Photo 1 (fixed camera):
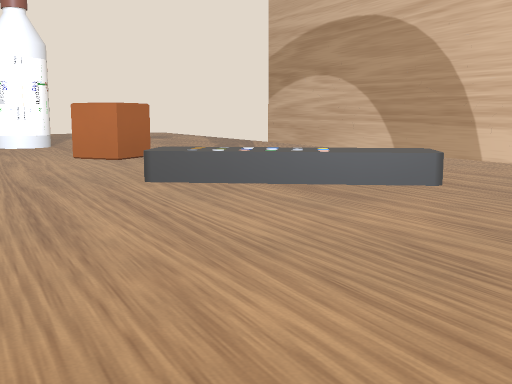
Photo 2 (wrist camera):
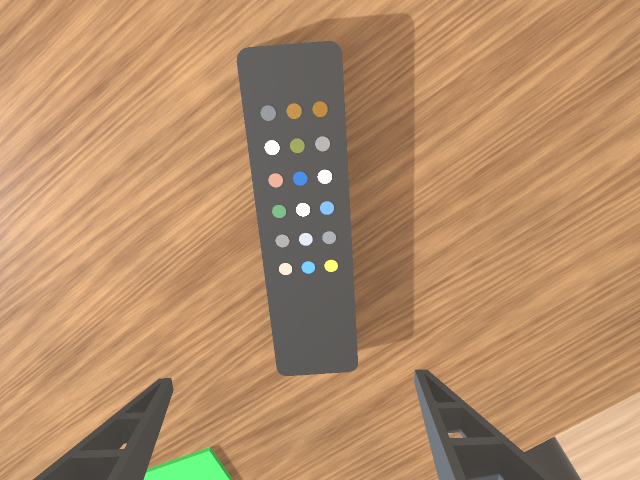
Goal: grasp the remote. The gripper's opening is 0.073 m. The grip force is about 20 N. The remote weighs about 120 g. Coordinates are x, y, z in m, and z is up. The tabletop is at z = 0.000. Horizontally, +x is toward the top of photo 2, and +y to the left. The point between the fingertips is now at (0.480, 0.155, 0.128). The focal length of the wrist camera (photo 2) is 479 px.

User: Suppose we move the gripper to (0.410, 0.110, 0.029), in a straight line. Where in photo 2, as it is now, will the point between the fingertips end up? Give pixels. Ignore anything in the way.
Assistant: (385, 367)

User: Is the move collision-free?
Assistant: Yes
